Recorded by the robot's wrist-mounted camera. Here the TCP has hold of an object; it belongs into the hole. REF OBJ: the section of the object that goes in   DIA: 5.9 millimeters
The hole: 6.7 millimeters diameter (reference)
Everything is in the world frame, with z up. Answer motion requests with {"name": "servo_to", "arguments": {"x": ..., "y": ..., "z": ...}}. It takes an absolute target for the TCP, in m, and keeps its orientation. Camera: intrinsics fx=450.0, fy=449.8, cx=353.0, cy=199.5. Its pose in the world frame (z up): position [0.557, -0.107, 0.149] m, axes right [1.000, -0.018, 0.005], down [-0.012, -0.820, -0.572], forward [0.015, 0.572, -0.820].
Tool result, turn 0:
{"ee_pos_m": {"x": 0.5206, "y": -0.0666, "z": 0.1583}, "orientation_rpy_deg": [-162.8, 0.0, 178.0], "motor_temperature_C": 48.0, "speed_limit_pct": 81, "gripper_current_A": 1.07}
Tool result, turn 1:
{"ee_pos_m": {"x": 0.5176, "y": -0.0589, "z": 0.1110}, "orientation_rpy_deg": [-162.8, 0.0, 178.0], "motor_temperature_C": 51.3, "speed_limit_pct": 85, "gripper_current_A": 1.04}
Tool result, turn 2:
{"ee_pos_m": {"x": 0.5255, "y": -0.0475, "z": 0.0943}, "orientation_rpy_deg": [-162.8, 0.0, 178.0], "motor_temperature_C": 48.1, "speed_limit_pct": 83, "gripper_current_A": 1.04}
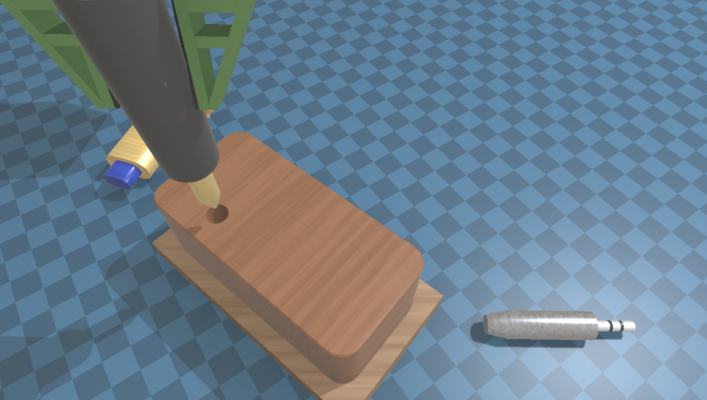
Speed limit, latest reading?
83%
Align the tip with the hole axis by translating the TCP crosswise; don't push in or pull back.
{"name": "servo_to", "arguments": {"x": 0.5239, "y": -0.0448, "z": 0.0943}}
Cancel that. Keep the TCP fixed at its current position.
{"name": "servo_to", "arguments": {"x": 0.5255, "y": -0.0475, "z": 0.0943}}
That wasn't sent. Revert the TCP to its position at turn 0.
{"name": "servo_to", "arguments": {"x": 0.5206, "y": -0.0666, "z": 0.1583}}
